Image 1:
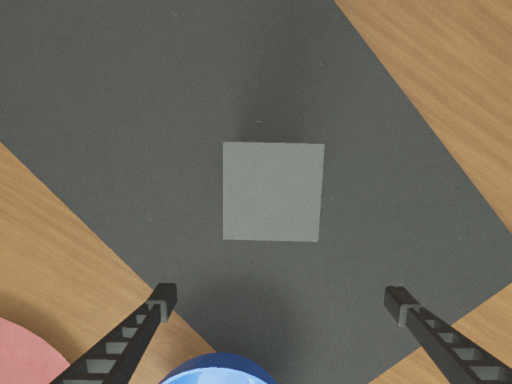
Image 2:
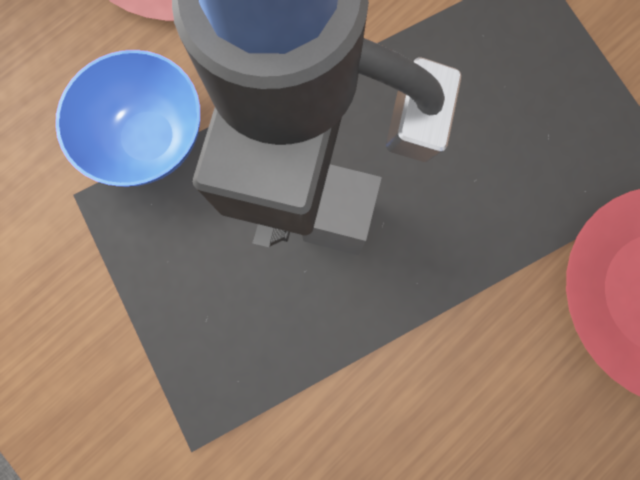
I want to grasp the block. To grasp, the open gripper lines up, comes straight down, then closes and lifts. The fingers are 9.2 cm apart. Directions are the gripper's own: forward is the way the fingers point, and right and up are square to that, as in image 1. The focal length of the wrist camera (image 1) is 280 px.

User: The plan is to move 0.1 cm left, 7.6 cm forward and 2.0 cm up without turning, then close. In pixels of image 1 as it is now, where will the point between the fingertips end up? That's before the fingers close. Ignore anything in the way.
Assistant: (271, 208)

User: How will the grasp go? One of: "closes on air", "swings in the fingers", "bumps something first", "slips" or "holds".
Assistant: holds
